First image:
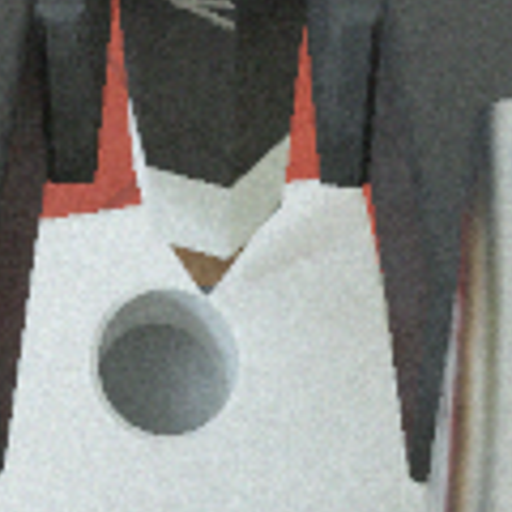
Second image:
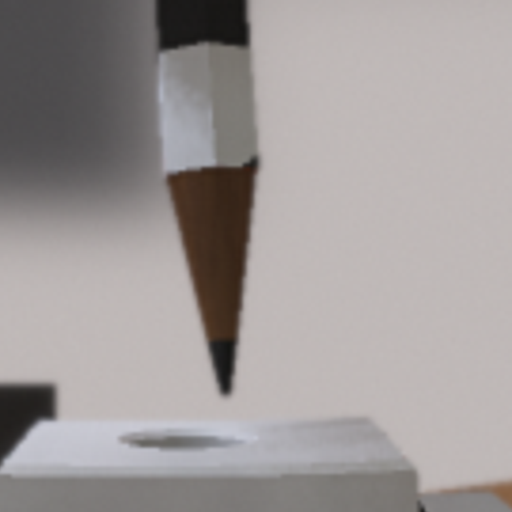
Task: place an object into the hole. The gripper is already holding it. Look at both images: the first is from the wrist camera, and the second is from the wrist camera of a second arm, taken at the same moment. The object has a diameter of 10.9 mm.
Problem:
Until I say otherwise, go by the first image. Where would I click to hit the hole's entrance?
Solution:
(168, 359)
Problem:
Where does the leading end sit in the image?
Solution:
(206, 289)
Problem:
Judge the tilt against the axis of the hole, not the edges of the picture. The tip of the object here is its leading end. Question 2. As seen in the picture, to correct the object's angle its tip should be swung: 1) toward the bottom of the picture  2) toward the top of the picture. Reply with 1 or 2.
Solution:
2
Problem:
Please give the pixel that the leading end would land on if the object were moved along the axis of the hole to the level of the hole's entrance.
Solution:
(203, 296)
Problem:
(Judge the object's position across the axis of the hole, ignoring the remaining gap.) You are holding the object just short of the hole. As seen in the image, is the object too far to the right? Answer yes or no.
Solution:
Yes
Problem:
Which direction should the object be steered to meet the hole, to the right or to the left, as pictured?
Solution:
It should be steered to the left.
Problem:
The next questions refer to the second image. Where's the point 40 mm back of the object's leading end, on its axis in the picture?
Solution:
(201, 16)
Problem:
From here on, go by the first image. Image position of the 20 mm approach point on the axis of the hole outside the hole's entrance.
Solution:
(184, 325)
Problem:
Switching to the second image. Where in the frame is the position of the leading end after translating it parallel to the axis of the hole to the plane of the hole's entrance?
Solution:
(226, 431)
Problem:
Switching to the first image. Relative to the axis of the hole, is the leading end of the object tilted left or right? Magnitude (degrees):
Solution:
Right, 4°
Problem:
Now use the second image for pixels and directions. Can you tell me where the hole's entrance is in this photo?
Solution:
(187, 438)
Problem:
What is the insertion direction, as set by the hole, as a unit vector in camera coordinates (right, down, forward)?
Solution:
[0.01, 0.98, -0.21]
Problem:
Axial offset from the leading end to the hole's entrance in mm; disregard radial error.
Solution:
3.6 mm
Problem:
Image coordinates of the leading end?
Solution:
(226, 396)
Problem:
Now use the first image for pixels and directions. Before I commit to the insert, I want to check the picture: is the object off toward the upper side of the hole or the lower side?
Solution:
It's off toward the upper side in the picture.
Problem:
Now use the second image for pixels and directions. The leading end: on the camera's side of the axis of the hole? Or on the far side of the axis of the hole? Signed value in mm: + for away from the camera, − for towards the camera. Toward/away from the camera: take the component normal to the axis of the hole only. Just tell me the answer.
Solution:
4.7
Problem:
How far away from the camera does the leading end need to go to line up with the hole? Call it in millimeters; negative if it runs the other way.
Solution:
-4.7
